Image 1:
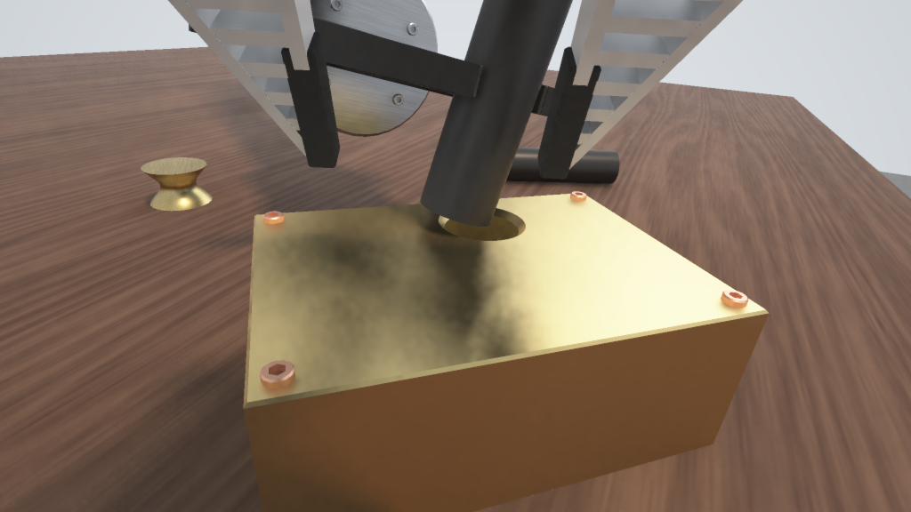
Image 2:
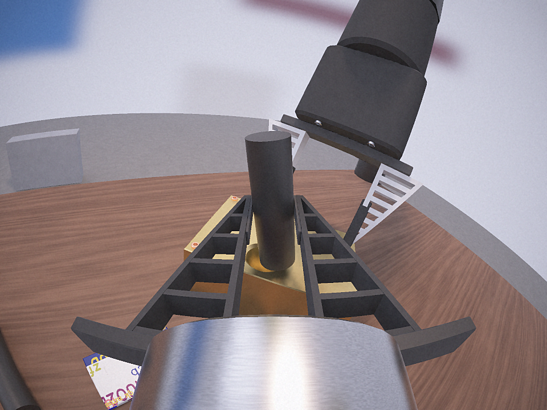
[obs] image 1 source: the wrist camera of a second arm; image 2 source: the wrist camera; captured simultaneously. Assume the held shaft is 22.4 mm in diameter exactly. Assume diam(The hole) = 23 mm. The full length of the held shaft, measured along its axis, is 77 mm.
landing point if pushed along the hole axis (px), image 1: [454, 222]
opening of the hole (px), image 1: [482, 221]
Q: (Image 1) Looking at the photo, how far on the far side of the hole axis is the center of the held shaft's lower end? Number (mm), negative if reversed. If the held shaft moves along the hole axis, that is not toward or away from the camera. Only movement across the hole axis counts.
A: -2
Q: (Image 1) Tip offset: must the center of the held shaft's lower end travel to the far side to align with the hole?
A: yes
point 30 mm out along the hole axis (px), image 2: [274, 219]
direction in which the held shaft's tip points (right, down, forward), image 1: [-0.32, 0.90, 0.31]
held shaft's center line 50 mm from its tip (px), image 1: [513, 41]
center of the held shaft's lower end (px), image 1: [455, 211]
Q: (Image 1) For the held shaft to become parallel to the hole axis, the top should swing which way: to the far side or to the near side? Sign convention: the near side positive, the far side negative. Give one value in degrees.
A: 9.2
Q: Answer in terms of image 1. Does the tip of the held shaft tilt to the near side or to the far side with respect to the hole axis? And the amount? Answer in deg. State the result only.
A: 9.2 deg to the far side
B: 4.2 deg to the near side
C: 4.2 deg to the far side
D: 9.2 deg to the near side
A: D
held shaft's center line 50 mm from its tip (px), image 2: [271, 186]
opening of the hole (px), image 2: [264, 256]
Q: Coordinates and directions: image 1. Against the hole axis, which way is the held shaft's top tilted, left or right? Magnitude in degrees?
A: right, 14.7 deg
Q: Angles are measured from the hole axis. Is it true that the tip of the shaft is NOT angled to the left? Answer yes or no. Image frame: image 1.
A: no
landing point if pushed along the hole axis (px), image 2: [276, 262]
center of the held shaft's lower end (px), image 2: [277, 258]
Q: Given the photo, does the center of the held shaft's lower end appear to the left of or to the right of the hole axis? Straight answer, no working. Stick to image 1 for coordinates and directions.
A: left
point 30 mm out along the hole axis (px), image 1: [491, 124]
